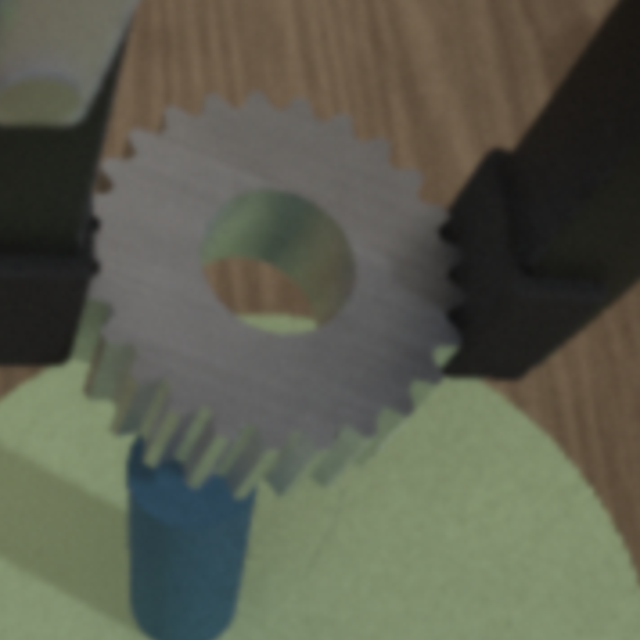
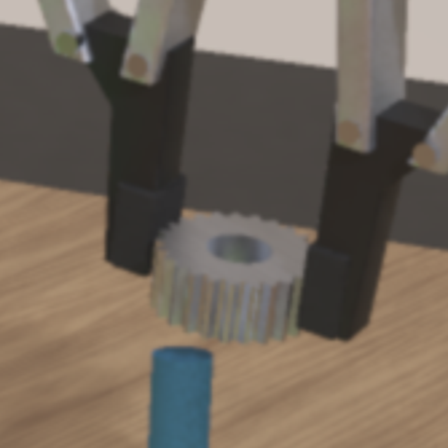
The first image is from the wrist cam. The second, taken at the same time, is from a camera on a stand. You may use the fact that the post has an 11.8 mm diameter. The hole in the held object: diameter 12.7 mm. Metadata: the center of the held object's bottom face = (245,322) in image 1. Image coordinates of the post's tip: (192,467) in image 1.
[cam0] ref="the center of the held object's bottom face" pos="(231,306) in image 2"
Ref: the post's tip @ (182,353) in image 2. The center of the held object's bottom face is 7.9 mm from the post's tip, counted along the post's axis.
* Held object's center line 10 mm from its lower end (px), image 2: (238,258)
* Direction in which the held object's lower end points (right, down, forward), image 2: [-0.10, 0.81, 0.58]
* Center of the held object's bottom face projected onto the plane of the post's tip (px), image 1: (240,369)
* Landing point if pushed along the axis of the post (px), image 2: (229,346)
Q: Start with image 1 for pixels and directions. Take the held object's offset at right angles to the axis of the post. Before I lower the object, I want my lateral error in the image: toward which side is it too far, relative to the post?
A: The right.
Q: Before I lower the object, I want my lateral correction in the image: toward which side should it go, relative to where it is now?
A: The left.
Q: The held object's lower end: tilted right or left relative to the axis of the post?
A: Left
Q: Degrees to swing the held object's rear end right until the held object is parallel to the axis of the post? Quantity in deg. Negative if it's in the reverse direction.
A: -10.0
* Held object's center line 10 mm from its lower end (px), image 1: (272,271)
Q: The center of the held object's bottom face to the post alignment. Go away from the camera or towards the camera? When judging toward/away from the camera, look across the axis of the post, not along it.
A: Towards
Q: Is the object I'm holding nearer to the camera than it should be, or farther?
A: It's farther than it should be.
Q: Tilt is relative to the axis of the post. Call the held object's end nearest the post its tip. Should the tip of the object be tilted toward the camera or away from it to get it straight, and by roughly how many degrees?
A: Toward the camera, 7.0°
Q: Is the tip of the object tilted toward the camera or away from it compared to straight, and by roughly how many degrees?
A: Away from the camera, 7.0°
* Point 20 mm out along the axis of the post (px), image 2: (187,249)
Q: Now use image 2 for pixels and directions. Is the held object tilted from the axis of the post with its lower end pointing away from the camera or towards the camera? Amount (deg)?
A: 11.4° away
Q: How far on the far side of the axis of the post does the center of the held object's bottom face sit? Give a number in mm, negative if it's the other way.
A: 6.5
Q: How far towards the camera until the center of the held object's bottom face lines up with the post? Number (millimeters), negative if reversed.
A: 6.5
